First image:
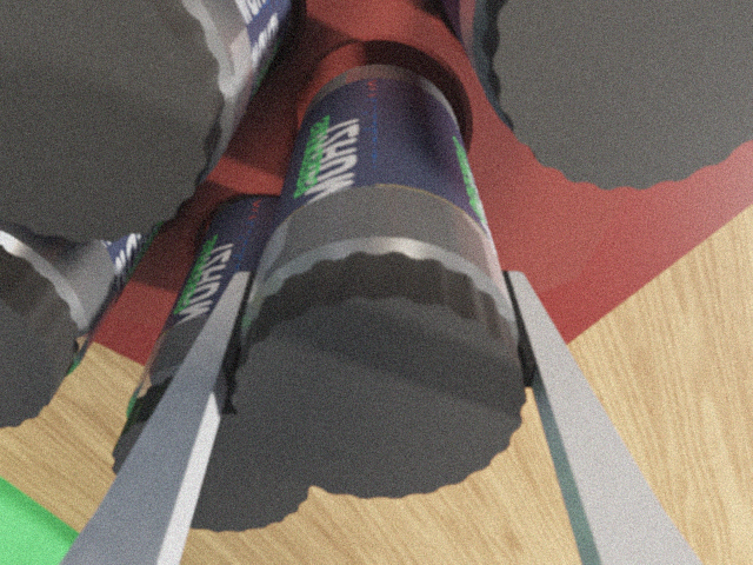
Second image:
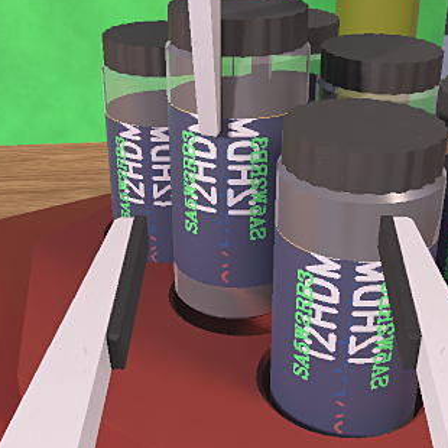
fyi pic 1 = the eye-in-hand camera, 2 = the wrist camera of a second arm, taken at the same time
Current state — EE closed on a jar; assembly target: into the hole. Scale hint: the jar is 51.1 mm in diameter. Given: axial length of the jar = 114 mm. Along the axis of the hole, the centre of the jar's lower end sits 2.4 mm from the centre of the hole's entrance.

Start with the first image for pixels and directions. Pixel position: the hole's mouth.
(378, 133)
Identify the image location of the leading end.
(378, 143)
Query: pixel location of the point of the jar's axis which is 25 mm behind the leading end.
(378, 177)
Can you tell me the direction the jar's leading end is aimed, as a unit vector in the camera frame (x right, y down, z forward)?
[0.00, -0.58, 0.81]
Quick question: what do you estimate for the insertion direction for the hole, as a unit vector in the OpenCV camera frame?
[0.00, -0.58, 0.81]
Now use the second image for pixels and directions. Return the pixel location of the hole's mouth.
(242, 292)
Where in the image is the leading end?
(237, 286)
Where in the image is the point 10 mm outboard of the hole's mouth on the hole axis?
(243, 271)
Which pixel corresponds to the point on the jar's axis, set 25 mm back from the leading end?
(237, 233)
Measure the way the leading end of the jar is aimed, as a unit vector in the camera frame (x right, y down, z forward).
[-0.02, 0.89, 0.46]
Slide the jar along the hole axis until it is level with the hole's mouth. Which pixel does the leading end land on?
(237, 291)
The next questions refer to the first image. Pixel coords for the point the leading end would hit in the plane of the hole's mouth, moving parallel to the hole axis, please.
(378, 141)
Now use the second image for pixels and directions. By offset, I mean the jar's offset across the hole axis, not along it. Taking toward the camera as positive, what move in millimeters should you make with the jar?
0.7 mm
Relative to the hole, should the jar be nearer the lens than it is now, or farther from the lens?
Nearer
